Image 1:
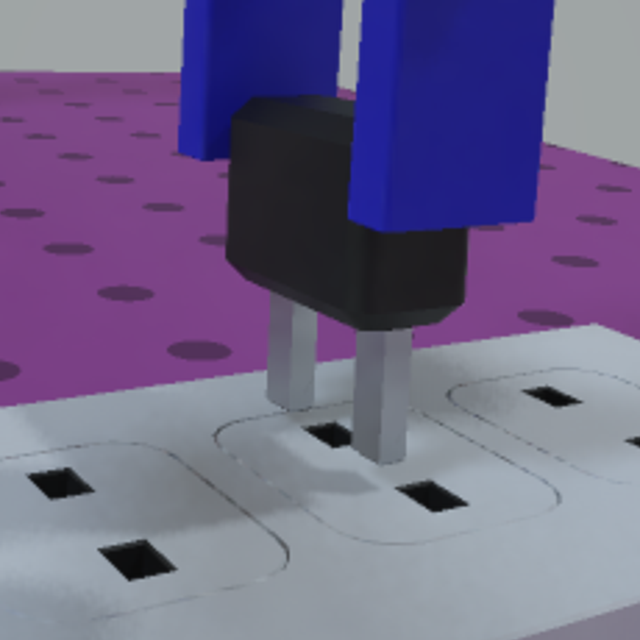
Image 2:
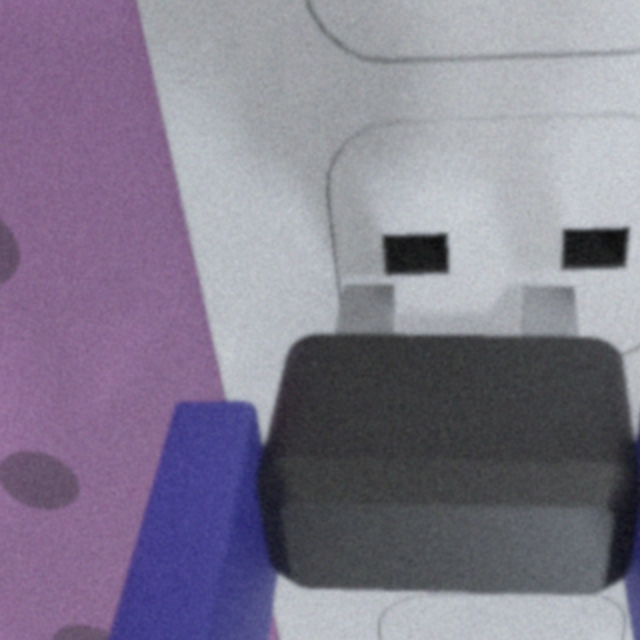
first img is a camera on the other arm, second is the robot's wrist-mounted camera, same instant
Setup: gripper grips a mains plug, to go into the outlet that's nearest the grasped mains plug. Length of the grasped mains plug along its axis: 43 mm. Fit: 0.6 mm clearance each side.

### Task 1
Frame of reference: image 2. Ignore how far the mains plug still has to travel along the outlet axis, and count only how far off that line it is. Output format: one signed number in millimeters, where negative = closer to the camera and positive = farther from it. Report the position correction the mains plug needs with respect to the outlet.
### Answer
-3.9
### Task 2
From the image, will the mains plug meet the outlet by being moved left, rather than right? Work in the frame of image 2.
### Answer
No
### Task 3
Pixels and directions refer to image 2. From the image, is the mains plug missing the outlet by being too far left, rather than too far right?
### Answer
Yes
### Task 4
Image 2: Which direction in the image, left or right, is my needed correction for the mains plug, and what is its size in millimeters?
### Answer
Right, 6.0 mm
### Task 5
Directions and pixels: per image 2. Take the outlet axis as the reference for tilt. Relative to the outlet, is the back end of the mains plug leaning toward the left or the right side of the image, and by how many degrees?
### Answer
Toward the left side, 2 degrees
